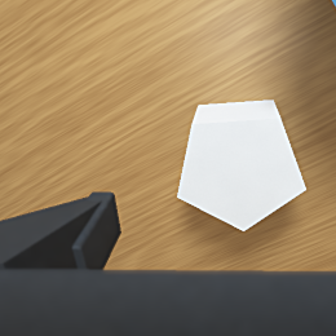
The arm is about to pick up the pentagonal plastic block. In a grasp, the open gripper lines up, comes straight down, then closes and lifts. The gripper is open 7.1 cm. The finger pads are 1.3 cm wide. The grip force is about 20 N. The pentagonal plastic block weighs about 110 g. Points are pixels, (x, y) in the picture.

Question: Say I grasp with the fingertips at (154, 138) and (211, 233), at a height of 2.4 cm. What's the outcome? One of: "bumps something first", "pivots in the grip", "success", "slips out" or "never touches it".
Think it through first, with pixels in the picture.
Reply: Way in: clear.
The fingers overlap it by 1.0 cm from their tips.
They meet a corner or a slope.
That's too steep for friction to hold.
Answer: slips out
